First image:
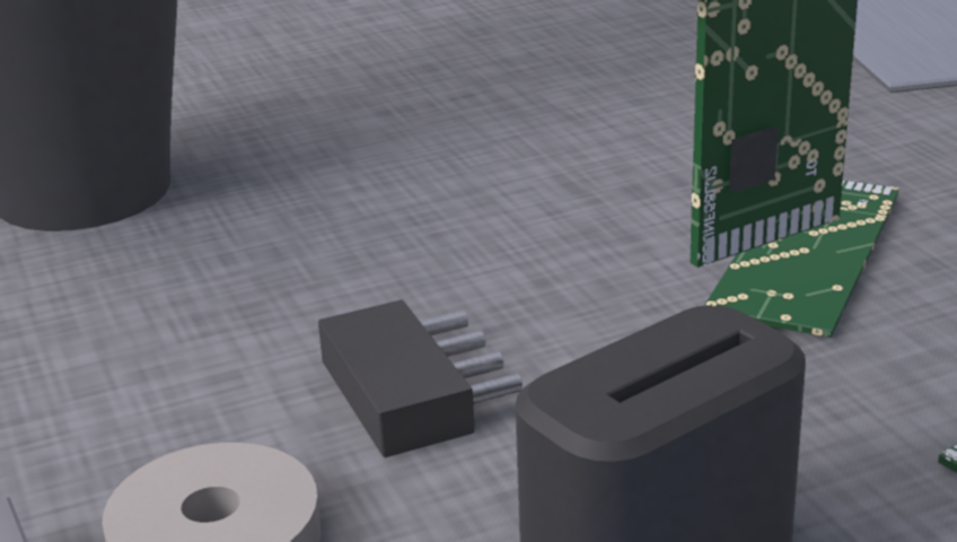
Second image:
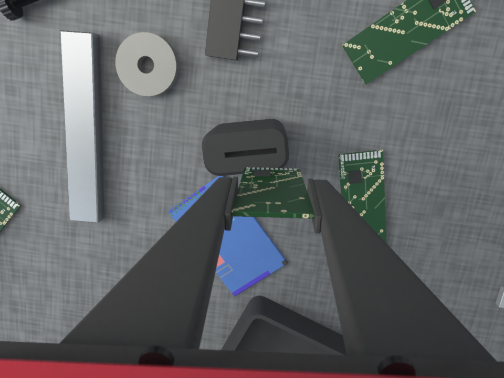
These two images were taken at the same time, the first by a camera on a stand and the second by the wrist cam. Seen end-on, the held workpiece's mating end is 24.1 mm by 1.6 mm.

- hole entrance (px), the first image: (682,364)
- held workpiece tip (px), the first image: (766,241)
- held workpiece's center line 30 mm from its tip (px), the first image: (778,25)
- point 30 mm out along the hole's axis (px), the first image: (687,166)
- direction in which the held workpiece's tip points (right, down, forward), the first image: [0.04, 0.88, 0.48]
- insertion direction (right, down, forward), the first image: [0.04, 0.88, 0.48]
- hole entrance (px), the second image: (250,152)
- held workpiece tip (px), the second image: (272,169)
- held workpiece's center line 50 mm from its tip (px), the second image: (272,202)
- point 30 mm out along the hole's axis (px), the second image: (247,165)
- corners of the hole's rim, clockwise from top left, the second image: (224,152), (276,148), (276,153), (225,157)
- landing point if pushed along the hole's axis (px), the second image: (271,161)
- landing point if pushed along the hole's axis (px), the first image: (759,355)
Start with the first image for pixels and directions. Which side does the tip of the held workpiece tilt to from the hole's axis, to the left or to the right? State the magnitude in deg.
0 degrees
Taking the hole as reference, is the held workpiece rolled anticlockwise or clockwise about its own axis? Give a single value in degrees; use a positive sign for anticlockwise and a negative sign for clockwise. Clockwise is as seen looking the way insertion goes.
-7
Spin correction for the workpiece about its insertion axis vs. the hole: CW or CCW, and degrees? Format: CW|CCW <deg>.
CCW 7
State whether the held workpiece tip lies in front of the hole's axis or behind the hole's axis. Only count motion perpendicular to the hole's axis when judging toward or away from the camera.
behind
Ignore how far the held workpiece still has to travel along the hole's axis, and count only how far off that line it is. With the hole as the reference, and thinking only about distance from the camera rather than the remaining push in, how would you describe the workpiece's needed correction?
Closer to the camera
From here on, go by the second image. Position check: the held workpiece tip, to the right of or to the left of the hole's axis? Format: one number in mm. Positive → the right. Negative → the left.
10
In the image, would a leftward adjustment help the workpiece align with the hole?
Yes
